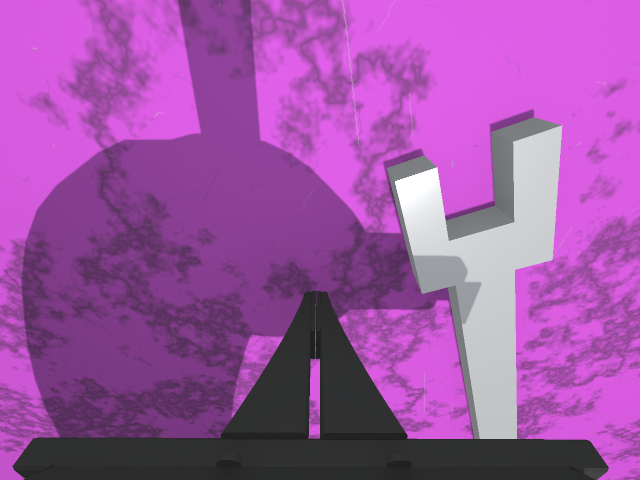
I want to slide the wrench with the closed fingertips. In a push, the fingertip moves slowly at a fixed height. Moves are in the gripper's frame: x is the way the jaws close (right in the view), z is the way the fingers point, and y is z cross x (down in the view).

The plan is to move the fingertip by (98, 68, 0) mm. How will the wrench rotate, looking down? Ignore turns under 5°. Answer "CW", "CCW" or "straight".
CCW

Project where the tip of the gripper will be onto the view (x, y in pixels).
(507, 402)

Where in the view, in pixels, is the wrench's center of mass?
(487, 365)
